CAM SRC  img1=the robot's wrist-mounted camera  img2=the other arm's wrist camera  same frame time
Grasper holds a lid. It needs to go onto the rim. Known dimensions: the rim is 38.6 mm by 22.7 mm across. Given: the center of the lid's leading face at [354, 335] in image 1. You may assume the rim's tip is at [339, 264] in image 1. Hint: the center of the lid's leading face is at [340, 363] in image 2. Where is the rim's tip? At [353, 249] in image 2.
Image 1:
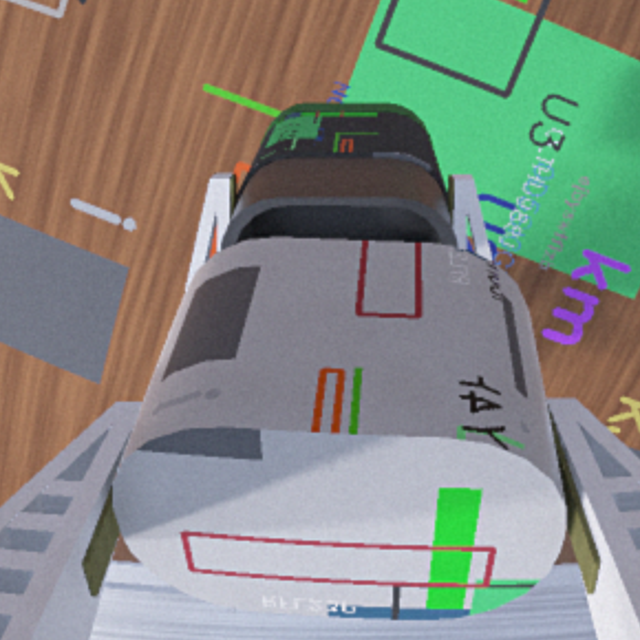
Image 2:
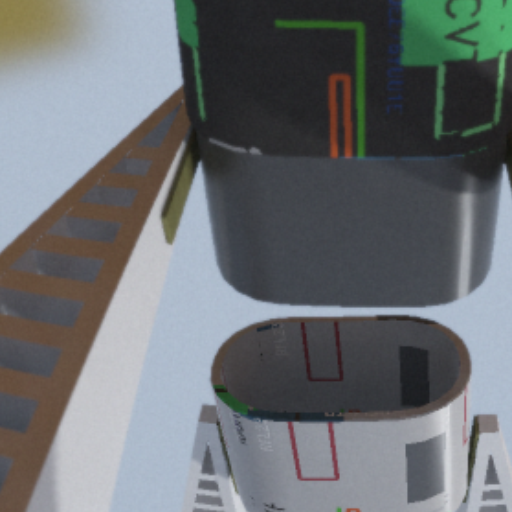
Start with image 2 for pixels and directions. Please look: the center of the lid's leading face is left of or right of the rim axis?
left
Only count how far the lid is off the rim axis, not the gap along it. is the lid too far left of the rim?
yes
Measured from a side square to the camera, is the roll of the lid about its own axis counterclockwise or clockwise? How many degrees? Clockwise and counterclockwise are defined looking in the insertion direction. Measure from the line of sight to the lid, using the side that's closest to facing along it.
5° counterclockwise
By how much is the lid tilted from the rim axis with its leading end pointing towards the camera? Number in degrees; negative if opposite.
-10
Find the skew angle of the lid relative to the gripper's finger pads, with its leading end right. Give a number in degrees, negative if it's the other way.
-3
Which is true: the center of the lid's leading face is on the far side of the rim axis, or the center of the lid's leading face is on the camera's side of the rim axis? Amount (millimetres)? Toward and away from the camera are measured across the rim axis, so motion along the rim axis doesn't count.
2.7 mm to the far side
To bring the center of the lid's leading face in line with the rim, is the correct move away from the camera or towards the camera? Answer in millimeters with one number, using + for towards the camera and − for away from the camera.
2.7
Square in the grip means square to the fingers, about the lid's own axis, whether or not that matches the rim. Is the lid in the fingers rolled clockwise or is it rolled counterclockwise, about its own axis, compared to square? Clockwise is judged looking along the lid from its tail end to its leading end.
clockwise
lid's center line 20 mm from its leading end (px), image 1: [344, 445]
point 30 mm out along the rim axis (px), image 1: [332, 353]
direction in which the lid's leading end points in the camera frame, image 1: [0.02, -0.49, 0.87]
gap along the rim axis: 29.8 mm
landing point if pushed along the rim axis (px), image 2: [334, 237]
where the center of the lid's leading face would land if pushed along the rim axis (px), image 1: [356, 250]
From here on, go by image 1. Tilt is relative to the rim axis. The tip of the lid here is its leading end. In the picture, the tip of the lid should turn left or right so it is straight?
left
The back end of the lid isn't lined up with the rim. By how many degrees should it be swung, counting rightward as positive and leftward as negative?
+2°
